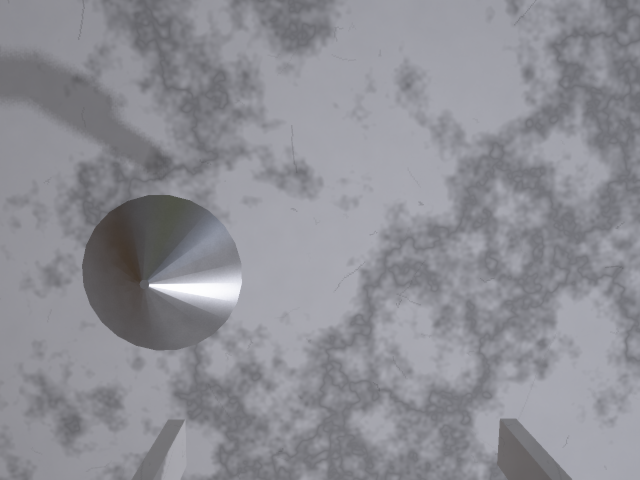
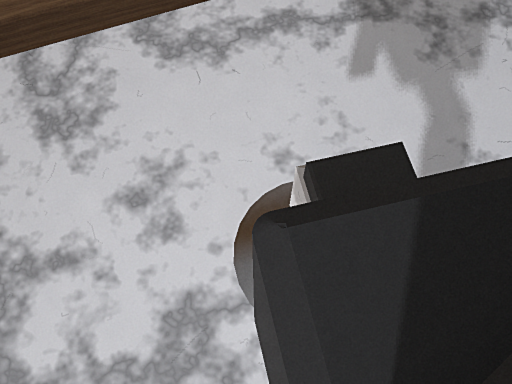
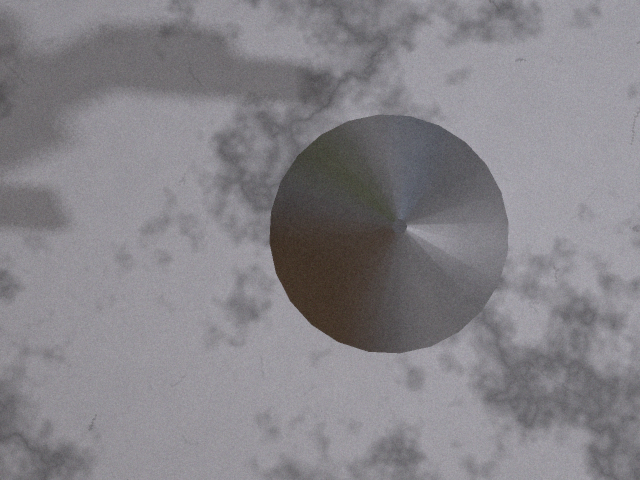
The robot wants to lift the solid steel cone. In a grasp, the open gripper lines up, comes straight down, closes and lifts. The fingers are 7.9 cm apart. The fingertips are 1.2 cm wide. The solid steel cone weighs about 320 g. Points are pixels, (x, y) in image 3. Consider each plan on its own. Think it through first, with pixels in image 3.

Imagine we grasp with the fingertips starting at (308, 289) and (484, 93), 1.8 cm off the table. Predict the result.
Way in: clear.
The fingers overlap it by 0.6 cm from their tips.
They meet a corner or a slope.
That's too steep for friction to hold.
Answer: It slips out of the fingers as they lift.

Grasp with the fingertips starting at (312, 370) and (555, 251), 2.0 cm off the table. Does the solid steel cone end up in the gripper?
Way in: clear.
Between the pads: nothing. They close 0.8 cm short of it.
Answer: No.
